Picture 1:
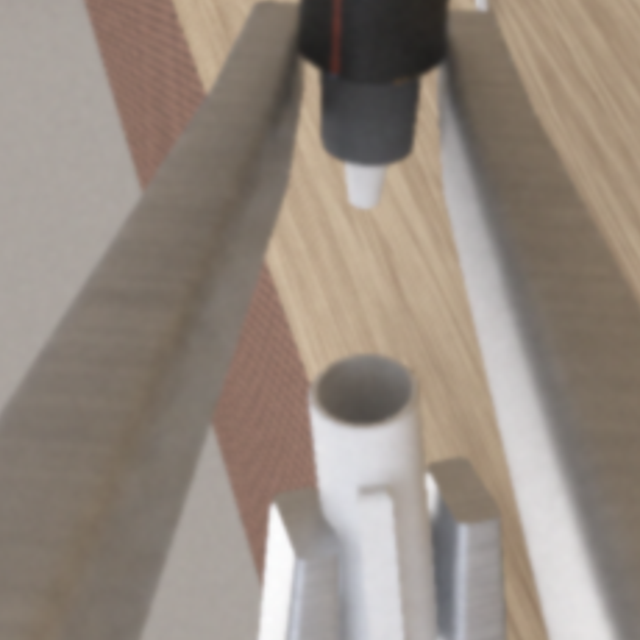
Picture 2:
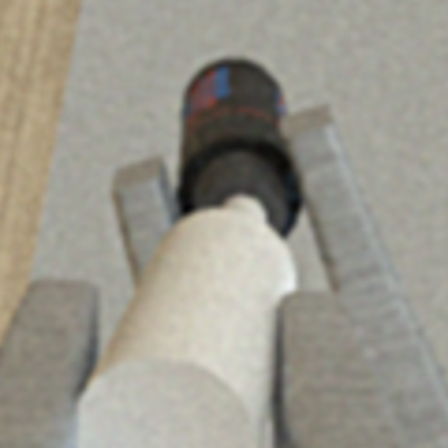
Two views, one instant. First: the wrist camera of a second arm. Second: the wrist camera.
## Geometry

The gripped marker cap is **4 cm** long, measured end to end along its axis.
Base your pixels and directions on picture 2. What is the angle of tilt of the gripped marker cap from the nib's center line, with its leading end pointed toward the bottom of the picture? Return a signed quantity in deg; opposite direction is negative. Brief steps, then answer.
Leading end at x=222, y=277
30 mm back along its center line: x=181, y=394
If it were straight, that would be at x=225, y=389
The difference has a component of 6.9 px toward the bottom of the picture
At about 12.11 px/mm, that's 6.9 / 12.11 = 0.6 mm
Its back end leans asin(0.6 / 30) = 1° that way, so its leading end points toward the top of the picture
Answer: -1

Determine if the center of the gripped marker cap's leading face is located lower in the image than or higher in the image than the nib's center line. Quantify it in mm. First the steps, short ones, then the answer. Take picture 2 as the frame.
Leading end at x=222, y=277, nib at x=242, y=236
Gap along the axis ≈ 29.7 mm
Pushed straight on, it lands at x=221, y=201
Its miss has a component of 34.6 px toward the top of the picture
Scale that way ≈ 8.54 px/mm
Offset = 34.6 / 8.54 = 4.1 mm
Answer: 4.1 mm higher

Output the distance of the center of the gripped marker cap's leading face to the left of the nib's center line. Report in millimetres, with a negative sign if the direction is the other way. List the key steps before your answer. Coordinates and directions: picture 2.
Leading end at x=222, y=277, nib at x=242, y=236
Gap along the axis ≈ 29.7 mm
Pushed straight on, it lands at x=221, y=201
Its miss has a component of 21.9 px to the left
Scale that way ≈ 8.84 px/mm
Offset = 21.9 / 8.84 = 2.5 mm
Answer: +2.5

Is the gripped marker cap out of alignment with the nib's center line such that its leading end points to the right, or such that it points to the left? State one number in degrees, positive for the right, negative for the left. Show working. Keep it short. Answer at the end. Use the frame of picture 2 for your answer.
Leading end at x=222, y=277
30 mm back along its center line: x=181, y=394
If it were straight, that would be at x=225, y=389
The difference has a component of 44.2 px to the left
At about 12.86 px/mm, that's 44.2 / 12.86 = 3.4 mm
Its back end leans asin(3.4 / 30) = 7° that way, so its leading end points to the right
Answer: +7
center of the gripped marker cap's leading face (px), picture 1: x=364, y=389
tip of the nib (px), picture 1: x=364, y=199
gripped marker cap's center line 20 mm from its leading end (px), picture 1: x=375, y=514
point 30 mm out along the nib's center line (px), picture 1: x=354, y=417
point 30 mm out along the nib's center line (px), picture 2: x=248, y=319
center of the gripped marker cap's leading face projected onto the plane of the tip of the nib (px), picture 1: x=374, y=178

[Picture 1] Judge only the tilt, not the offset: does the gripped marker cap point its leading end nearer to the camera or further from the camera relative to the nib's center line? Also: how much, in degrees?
1 degree nearer
